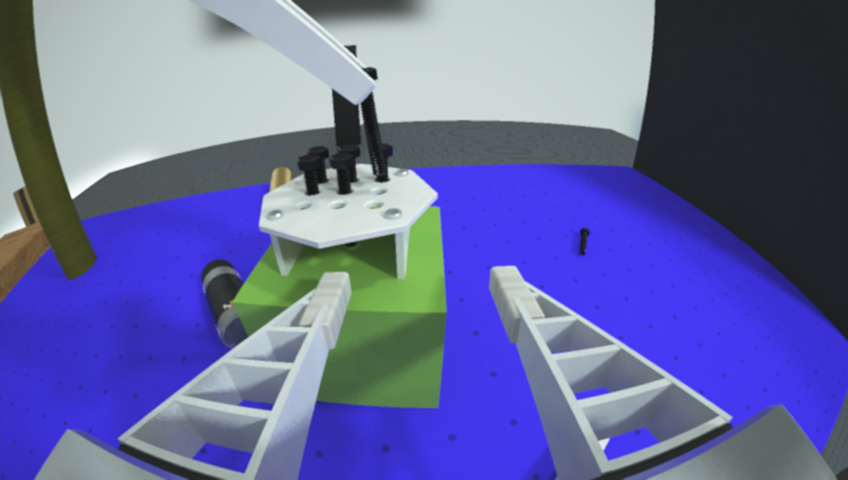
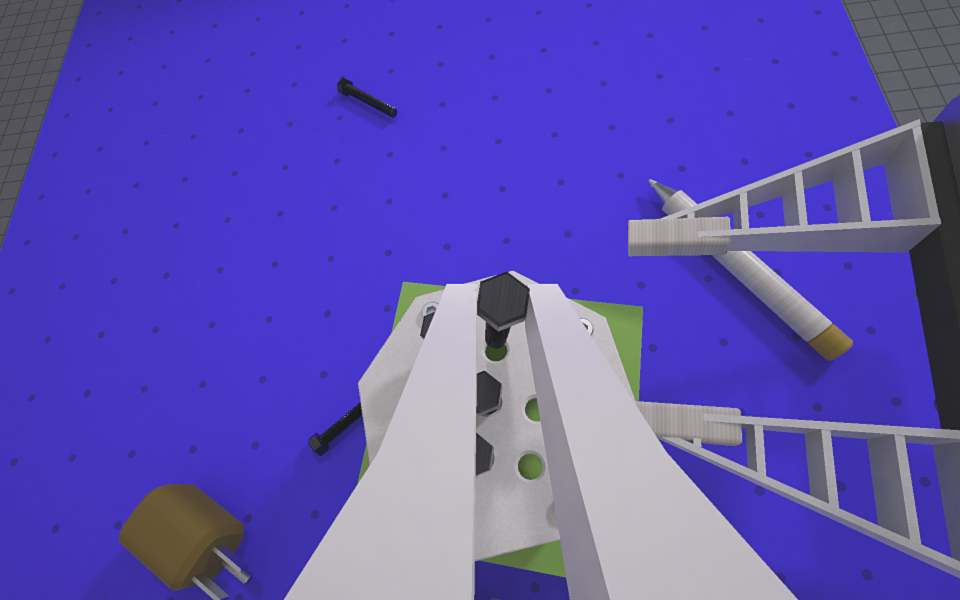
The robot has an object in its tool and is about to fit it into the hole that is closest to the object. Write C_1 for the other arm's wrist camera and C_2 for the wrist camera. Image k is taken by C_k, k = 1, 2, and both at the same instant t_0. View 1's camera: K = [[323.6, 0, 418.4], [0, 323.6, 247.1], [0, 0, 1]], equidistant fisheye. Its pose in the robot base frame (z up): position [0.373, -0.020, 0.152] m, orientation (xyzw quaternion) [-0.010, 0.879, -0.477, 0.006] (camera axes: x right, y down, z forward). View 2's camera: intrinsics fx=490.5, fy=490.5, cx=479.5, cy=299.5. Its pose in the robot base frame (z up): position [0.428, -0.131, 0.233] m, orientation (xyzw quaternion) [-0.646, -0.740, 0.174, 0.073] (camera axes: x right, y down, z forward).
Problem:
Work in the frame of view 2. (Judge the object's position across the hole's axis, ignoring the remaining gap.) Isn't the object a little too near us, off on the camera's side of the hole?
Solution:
No
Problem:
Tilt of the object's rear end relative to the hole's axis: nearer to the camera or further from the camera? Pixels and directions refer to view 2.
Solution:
nearer
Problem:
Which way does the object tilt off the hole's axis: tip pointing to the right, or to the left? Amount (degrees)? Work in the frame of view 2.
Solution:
4.5 degrees left
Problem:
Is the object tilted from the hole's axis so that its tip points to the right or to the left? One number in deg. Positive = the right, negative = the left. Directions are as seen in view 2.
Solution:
-4.5
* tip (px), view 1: [379, 172]
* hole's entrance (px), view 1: [378, 190]
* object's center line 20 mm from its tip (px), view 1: [371, 128]
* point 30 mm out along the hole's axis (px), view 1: [375, 122]
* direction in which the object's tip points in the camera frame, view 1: [0.10, 0.76, 0.65]
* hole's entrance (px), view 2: [495, 349]
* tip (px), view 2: [495, 338]
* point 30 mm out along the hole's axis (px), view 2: [484, 315]
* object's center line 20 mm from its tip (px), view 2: [498, 323]
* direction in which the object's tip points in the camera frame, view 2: [0.00, 0.24, 0.97]
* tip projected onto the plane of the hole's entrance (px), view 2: [498, 346]
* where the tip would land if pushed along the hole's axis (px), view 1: [380, 191]
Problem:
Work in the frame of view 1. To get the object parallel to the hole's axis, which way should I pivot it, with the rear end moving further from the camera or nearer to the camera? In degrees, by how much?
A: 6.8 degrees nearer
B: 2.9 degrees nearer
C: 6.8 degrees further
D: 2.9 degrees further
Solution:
C
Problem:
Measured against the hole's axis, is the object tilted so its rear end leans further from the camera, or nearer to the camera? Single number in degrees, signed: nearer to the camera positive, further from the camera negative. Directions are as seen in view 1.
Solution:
+6.8
